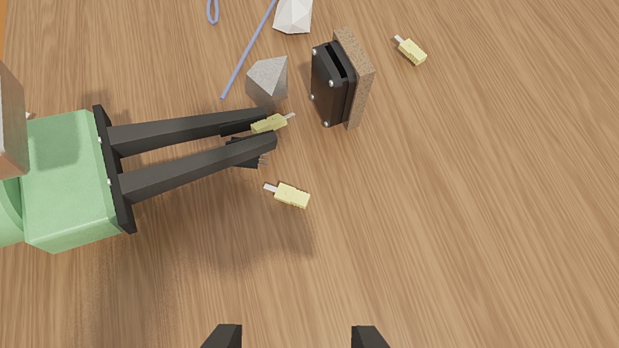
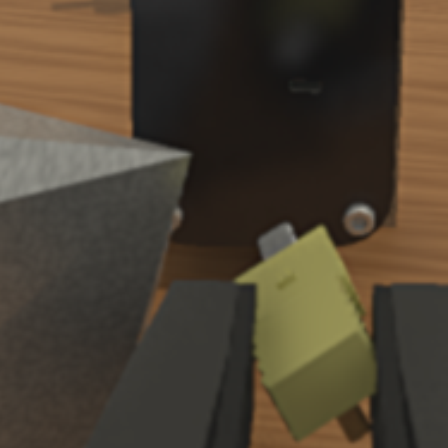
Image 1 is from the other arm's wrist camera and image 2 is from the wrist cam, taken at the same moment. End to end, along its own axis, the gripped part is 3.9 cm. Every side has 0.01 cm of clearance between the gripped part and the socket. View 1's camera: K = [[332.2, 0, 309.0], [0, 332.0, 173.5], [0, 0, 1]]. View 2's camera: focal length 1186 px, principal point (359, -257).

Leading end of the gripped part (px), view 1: (293, 113)
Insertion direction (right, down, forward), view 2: [-0.02, -0.20, 0.98]
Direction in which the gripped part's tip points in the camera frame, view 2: [-0.22, -0.01, 0.98]
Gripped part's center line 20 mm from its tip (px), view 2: (298, 302)
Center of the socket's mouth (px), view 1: (324, 101)

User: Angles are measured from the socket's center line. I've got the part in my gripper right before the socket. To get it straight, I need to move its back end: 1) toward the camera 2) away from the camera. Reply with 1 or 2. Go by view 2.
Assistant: 2

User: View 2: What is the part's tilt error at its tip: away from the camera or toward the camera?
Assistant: The tip is off by 12° away from the camera.

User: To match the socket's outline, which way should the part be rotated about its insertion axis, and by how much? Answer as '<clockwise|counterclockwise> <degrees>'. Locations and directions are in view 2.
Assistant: clockwise 28

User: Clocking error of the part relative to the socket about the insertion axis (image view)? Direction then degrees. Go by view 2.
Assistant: CCW 28 deg
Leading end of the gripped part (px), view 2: (274, 234)

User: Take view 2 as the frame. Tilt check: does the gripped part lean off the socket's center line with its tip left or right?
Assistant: Left

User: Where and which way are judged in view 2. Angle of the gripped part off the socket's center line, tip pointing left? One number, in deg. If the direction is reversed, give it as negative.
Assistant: 10

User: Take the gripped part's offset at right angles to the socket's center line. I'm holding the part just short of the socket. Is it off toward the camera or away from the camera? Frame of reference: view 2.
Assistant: It's off away from the camera.
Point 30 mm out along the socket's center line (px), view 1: (291, 113)
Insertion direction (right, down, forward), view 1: [0.92, -0.36, 0.16]

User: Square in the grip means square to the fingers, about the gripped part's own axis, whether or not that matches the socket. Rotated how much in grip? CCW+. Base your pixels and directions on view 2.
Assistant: +29°
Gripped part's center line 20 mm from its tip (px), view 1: (274, 122)

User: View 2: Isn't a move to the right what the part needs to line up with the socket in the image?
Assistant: Yes

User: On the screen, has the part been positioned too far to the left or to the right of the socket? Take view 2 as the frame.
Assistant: It has been positioned too far to the left.
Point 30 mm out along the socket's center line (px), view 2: (301, 194)
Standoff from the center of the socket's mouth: 26.1 mm
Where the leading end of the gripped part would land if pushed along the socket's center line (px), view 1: (321, 103)
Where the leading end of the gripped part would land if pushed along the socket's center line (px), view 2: (282, 136)
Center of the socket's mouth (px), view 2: (306, 86)

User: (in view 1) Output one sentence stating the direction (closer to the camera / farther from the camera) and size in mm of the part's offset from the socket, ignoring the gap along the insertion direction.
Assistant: The part is 9.3 mm farther from the camera.

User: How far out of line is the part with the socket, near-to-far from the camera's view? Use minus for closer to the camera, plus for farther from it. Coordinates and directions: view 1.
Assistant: +9.3 mm
